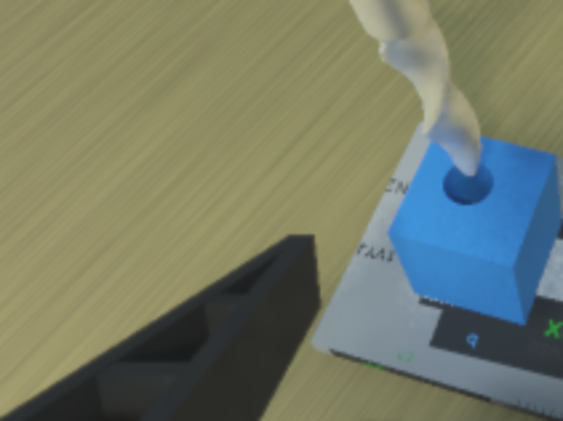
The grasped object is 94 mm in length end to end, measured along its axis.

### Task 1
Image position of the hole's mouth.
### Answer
(468, 182)
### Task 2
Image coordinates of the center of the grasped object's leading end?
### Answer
(463, 154)
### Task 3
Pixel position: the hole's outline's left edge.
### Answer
(443, 189)
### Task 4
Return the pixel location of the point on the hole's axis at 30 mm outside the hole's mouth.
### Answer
(448, 105)
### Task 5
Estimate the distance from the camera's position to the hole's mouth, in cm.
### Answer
20.5 cm
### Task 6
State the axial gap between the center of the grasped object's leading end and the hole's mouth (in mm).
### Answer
10.1 mm
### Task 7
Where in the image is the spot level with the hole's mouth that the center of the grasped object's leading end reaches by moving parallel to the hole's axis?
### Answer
(469, 178)
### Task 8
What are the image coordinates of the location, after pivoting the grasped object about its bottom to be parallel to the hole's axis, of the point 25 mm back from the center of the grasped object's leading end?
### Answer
(445, 85)
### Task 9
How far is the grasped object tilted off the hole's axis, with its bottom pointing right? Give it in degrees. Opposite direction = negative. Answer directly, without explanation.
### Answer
6
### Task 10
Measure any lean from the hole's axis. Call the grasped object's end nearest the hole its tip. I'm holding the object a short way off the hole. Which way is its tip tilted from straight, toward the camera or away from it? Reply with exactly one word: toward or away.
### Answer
away
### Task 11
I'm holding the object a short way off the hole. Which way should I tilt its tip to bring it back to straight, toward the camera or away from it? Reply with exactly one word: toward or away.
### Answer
toward
